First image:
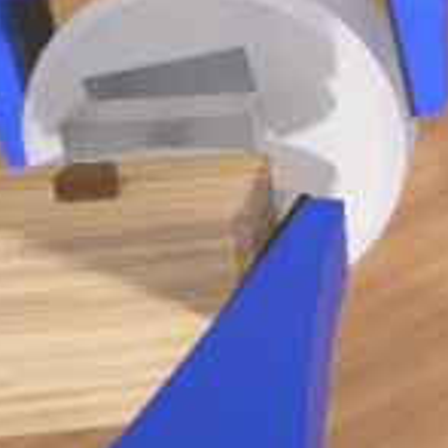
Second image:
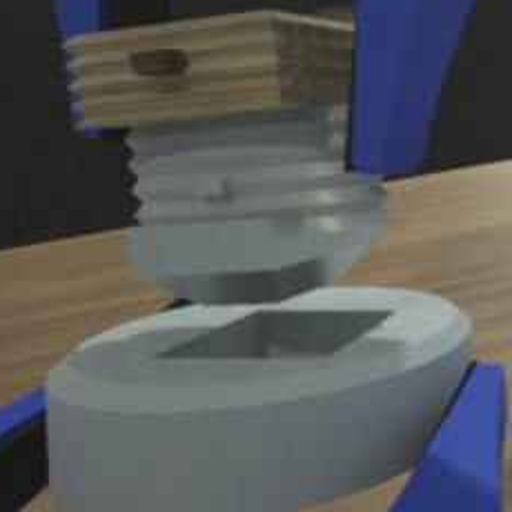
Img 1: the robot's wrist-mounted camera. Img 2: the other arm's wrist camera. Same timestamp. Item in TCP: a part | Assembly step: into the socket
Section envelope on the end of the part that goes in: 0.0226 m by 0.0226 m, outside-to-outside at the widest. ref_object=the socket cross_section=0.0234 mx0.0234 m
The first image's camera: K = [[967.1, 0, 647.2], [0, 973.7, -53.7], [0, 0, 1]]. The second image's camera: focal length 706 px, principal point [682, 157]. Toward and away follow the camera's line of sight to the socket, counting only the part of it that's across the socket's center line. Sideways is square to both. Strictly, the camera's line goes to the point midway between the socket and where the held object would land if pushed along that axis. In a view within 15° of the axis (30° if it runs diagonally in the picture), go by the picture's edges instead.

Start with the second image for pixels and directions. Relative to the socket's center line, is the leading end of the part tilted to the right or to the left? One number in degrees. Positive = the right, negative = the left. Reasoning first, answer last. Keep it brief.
Leading end at [272, 294]
30 mm back along its center line: [247, 92]
If it were straight, that would be at [266, 91]
The difference has a component of 19.5 px to the left
At about 7.96 px/mm, that's 19.5 / 7.96 = 2.4 mm
Its tail end leans asin(2.4 / 30) = 5° that way, so its leading end points to the right
Answer: 5
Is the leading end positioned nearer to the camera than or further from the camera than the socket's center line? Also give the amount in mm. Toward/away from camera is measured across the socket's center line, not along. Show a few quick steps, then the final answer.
The second image: leading end at [272, 294], socket at [287, 331]
The first image: leading end at [194, 156], socket at [188, 136]
Let g be the gap along the axis, d the offset away from the second image's camera, and s the offset to the right in the second image
s ≈ -1.9 mm
In the second image it looks 5.8 mm out along the axis: 0.97 g + 0.25 d = 5.8
In the first image it looks 2.4 mm across the axis (right is positive): 0.99 d - 0.15 s = 2.4
Solving: g = 5.4 mm, d = 2.1 mm
Answer: 2.1 mm further
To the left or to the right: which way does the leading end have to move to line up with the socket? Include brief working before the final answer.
Leading end at [272, 294], socket at [287, 331]
Gap along the axis ≈ 5.4 mm
Pushed straight in, it lands at [273, 330]
Its miss has a component of 14.5 px to the left
Scale that way ≈ 7.81 px/mm
Offset = 14.5 / 7.81 = 1.9 mm
Answer: right
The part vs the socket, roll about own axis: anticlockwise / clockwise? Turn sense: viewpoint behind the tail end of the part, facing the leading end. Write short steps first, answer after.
Across its leading end, its midline runs from [238, 295] to [307, 292]
Matched to the socket, that would run from [232, 297] to [311, 290]
So it's rolled about 11° clockwise
Answer: clockwise
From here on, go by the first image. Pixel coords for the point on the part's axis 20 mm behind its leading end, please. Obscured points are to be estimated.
[148, 231]
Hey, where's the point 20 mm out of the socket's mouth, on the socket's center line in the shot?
[128, 210]
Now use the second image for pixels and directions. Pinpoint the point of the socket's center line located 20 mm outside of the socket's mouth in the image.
[284, 197]
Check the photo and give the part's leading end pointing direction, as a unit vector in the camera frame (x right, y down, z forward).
[0.09, 0.99, 0.06]
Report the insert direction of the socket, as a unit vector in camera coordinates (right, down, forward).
[0.00, 1.00, 0.05]
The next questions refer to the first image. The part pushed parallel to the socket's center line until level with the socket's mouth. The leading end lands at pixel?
[208, 138]
